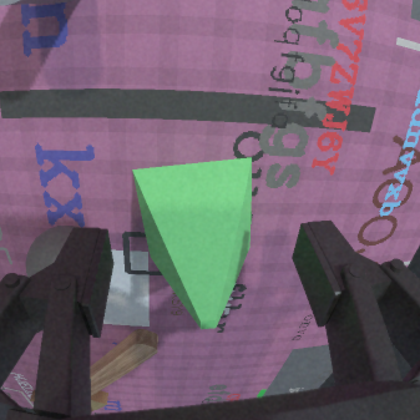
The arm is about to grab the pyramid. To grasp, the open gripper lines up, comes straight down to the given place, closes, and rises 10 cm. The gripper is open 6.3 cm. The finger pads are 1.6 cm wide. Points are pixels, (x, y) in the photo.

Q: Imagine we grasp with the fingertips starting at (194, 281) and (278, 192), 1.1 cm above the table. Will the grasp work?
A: No
